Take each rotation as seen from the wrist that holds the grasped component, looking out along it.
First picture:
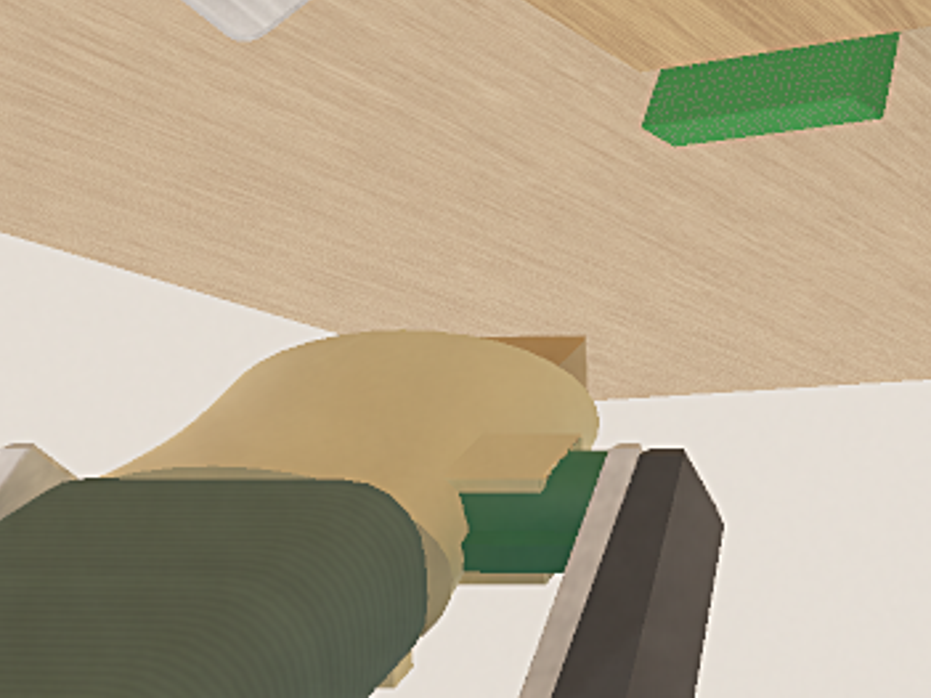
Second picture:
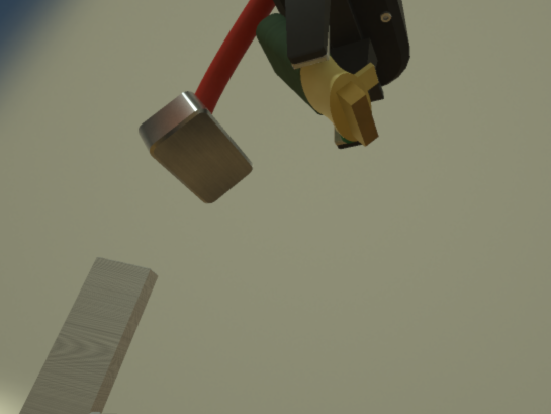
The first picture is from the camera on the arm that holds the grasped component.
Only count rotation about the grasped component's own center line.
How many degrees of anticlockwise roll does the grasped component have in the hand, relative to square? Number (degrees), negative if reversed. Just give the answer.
2
